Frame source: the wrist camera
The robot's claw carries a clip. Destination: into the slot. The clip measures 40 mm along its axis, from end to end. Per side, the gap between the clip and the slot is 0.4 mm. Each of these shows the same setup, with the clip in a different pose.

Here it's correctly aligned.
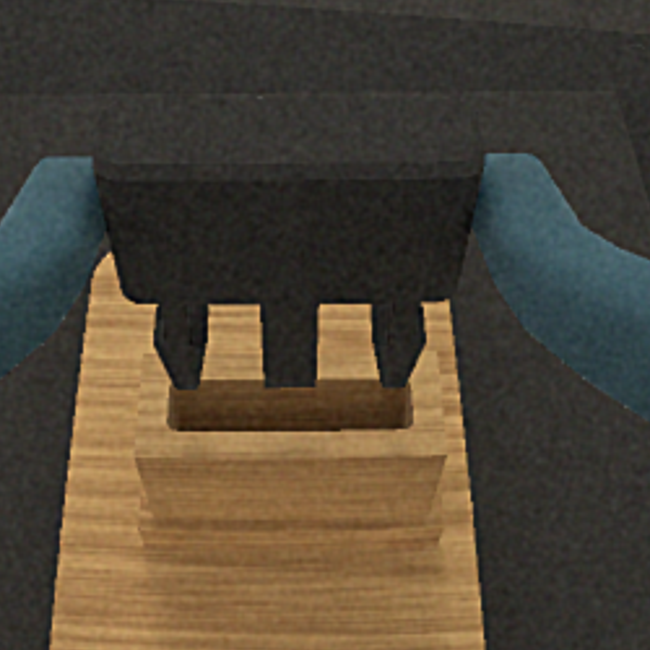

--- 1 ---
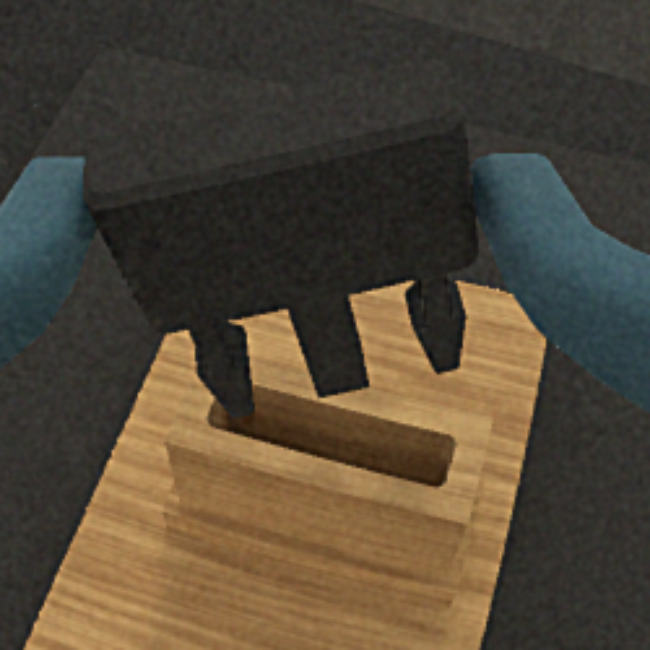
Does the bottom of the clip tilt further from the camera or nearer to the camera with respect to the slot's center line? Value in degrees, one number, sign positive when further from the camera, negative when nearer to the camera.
-2

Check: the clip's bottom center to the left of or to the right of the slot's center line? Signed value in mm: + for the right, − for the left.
0.6

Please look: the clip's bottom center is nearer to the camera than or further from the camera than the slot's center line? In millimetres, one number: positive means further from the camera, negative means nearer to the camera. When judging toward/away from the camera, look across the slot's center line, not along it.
2.4

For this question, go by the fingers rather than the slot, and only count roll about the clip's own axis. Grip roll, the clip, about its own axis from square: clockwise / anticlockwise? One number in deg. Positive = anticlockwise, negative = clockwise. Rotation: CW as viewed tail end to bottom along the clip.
7

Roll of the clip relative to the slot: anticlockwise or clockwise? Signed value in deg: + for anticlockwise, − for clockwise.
25
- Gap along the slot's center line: 11.4 mm

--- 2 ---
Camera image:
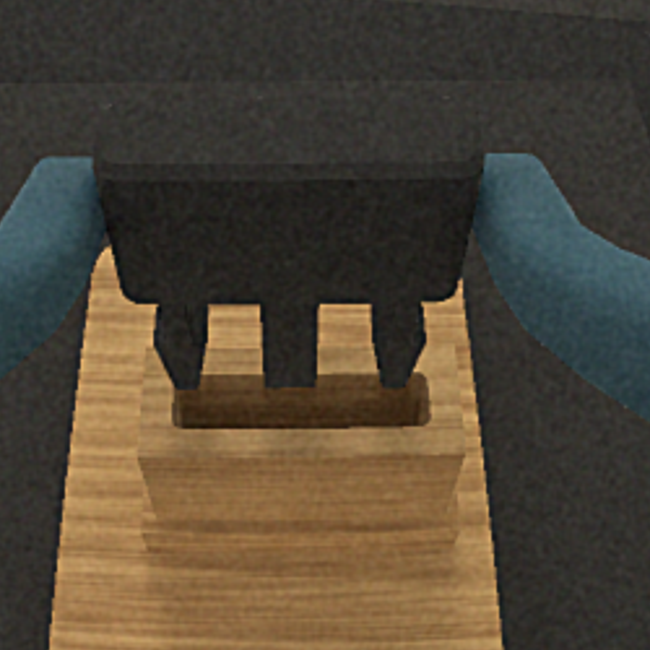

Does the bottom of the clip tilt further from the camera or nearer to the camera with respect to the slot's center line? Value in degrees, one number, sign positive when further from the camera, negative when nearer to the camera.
0

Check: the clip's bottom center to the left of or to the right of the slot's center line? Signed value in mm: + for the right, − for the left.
-1.3

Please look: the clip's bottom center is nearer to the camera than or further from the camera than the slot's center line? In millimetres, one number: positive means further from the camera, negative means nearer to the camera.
2.5

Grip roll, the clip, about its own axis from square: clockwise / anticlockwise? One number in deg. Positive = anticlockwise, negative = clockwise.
0

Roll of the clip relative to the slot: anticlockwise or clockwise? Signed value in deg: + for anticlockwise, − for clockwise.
0
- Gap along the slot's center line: 4.3 mm

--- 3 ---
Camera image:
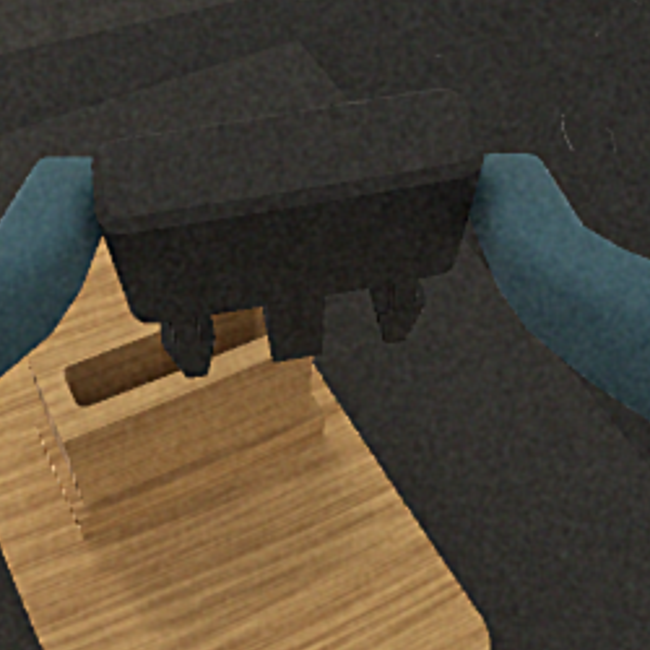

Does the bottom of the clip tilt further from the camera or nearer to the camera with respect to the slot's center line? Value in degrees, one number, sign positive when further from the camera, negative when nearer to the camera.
11

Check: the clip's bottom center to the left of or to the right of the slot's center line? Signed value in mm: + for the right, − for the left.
15.9

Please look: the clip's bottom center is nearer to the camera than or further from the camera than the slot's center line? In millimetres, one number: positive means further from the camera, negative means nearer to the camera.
-11.6

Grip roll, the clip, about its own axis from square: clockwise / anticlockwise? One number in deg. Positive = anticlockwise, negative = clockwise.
10

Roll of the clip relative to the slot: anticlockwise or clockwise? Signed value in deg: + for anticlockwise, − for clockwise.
-17
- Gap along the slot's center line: 19.9 mm

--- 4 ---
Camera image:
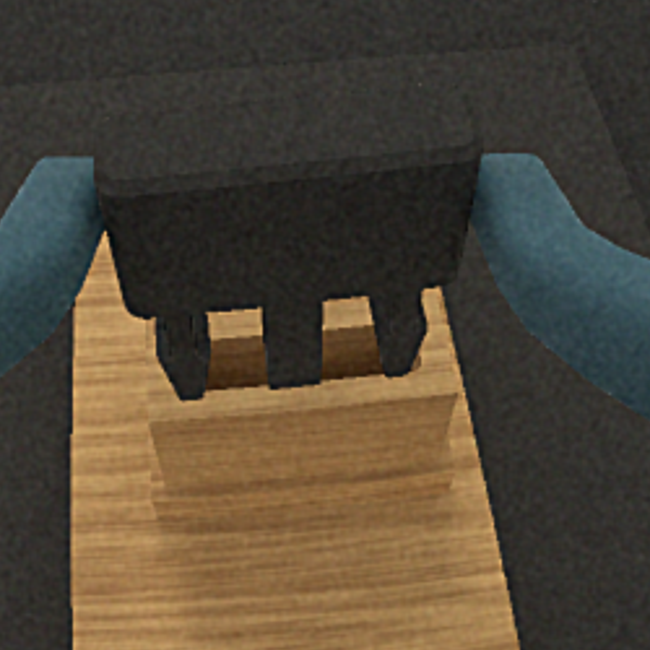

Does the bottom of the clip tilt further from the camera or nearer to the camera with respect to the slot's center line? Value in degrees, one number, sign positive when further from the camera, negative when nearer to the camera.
0

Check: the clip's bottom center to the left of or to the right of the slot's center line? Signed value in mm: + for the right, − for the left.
-0.8

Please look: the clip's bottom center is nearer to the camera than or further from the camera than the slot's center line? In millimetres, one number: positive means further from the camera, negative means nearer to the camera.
-5.3

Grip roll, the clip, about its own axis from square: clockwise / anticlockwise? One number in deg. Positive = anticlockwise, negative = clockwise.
7

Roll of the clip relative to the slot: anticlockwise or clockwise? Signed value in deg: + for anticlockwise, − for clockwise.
1
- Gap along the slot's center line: 7.2 mm

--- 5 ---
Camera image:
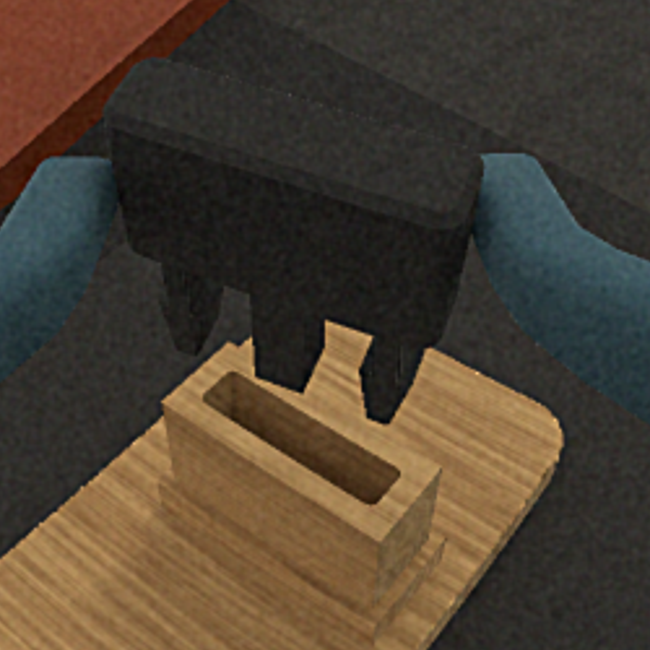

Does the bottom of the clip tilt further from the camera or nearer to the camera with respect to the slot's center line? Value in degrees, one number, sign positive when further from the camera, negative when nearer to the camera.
10

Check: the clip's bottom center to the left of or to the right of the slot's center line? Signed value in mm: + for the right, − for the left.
-1.0

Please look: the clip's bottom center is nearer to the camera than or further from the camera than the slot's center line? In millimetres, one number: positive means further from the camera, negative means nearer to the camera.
-7.8

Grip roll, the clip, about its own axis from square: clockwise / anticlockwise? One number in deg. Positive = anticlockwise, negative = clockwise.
-23

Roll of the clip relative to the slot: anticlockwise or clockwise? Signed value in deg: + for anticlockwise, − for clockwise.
15
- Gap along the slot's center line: 25.0 mm
